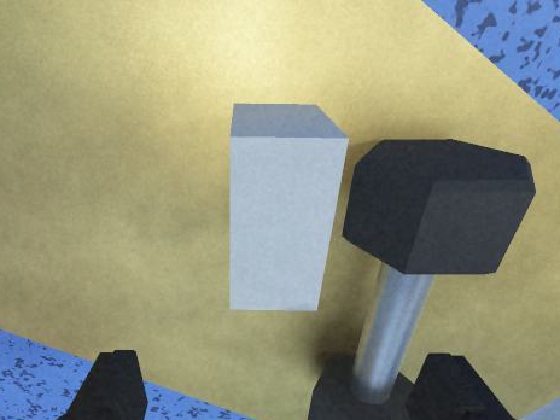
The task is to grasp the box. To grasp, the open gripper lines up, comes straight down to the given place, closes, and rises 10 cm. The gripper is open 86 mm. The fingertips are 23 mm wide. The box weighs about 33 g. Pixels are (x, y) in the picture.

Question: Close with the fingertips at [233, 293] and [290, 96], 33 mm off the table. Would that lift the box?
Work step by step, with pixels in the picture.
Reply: Way in: clear.
The fingers overlap it by 24 mm from their tips.
Width at the pads: 70 mm
Once gripped, the pads press on it about 5° from head-on.
Weight: about 33 g
Center of mass: [274, 204], 8 mm horizontally from the middle of where it's gripped
The pads can hold that.
Answer: Yes.
